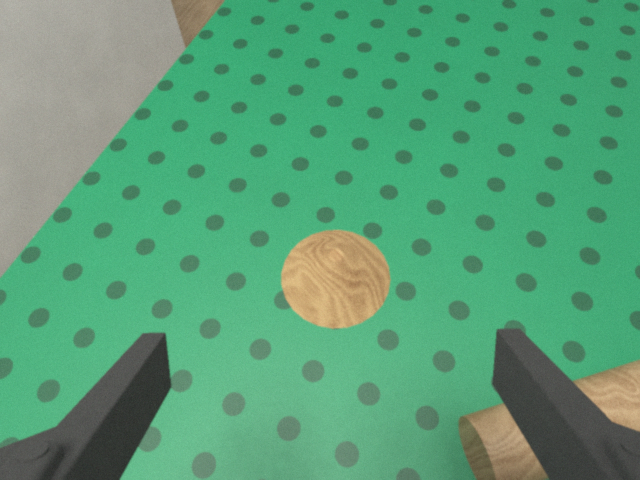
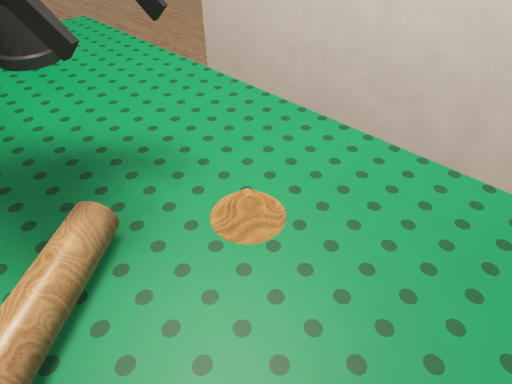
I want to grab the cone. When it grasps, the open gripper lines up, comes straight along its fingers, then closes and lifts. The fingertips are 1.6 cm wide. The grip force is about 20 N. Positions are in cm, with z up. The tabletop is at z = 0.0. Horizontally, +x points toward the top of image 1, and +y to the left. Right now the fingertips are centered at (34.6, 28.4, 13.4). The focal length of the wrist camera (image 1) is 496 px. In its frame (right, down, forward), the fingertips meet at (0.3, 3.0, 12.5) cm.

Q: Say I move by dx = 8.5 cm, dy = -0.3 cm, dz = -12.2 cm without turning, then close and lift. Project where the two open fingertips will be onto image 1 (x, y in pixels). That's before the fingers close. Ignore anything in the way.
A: (260, 272) and (409, 270)

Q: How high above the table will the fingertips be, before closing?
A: 1.2 cm

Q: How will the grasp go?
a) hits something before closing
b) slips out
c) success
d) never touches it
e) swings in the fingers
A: b
